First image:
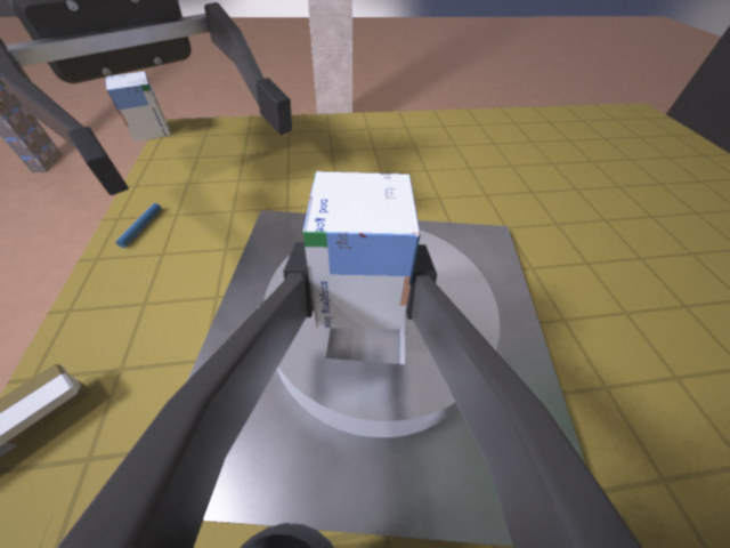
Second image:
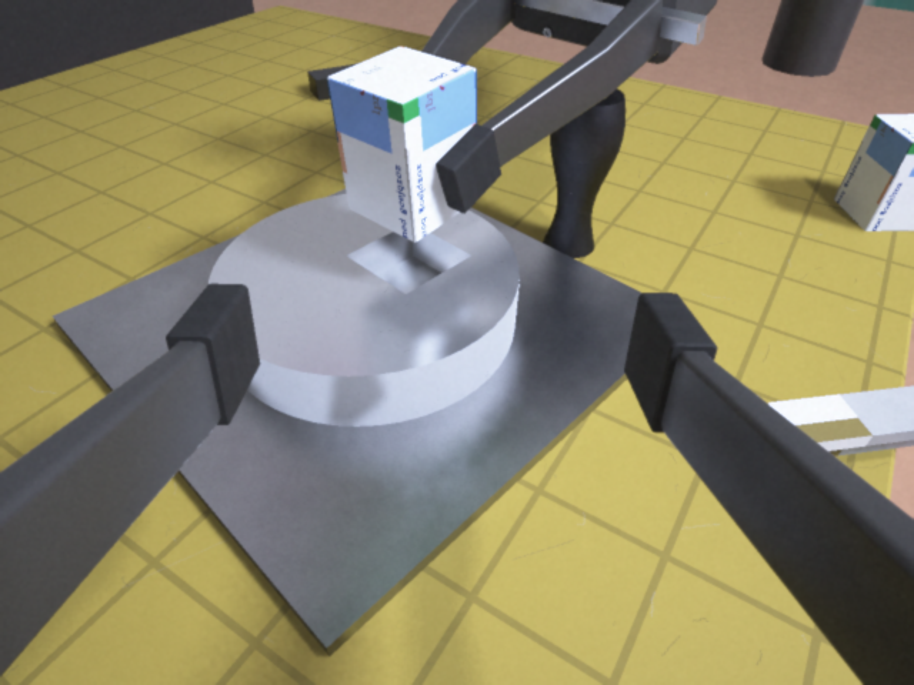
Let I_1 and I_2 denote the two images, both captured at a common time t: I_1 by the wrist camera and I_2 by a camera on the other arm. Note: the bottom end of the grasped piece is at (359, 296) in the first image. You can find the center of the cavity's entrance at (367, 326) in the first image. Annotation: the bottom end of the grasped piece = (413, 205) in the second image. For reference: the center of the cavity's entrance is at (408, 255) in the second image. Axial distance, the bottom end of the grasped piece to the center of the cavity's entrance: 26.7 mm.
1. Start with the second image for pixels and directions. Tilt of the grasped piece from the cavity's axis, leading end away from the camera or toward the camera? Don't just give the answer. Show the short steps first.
If it were straight, the grasped piece would be seen about 60° from end-on
It's seen about 58° from end-on
Its top leans 60 - 58 = 2° toward the camera, so its leading end points away from the camera
So: Away
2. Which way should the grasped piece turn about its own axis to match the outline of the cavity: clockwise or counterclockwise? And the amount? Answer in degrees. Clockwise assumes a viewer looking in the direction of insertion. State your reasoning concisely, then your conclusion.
Across its leading end, its midline runs from (381, 225) to (442, 187)
Matched to the cavity, that would run from (380, 224) to (444, 188)
So it's rolled about 4° counterclockwise
So: Clockwise, 4°
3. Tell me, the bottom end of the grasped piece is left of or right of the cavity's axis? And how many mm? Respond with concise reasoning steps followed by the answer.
Leading end at (413, 205), cavity at (408, 255)
Gap along the axis ≈ 26.7 mm
Pushed straight in, it lands at (415, 260)
Its miss has a component of 6.5 px right
Scale that way ≈ 2.27 px/mm
Offset = 6.5 / 2.27 = 2.9 mm
So: Right, 2.9 mm
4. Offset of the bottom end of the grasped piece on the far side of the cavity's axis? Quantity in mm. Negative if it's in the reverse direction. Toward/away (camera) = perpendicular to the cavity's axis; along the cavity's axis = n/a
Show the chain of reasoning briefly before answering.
The second image: leading end at (413, 205), cavity at (408, 255)
The first image: leading end at (359, 296), cavity at (367, 326)
Let g be the gap along the axis, d the offset away from the second image's camera, and s the offset to the right in the second image
s ≈ 2.9 mm
In the second image it looks 20.0 mm out along the axis: 0.83 g + 0.56 d = 20.0
In the first image it looks 14.0 mm out along the axis: 0.52 g - 0.57 d - 0.64 s = 14.0
Solving: g = 26.5 mm, d = -3.6 mm
So: -3.6
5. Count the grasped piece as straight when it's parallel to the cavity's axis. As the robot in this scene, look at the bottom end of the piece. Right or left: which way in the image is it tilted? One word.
right
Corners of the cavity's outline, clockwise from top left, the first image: (335, 294), (404, 299), (405, 364), (325, 358)
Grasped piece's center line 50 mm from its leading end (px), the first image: (362, 207)
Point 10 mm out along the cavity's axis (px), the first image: (368, 316)
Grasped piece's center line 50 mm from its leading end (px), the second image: (402, 81)
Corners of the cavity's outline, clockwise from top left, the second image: (346, 255), (411, 222), (471, 255), (406, 294)
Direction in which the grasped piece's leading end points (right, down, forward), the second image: [0.03, 0.71, 0.71]
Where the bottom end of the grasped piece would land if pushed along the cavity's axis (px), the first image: (358, 325)
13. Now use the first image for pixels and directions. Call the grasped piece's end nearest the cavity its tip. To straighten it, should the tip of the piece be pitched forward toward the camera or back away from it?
The tip should be pitched back away from the camera.
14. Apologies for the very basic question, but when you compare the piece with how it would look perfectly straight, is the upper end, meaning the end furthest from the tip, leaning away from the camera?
Yes
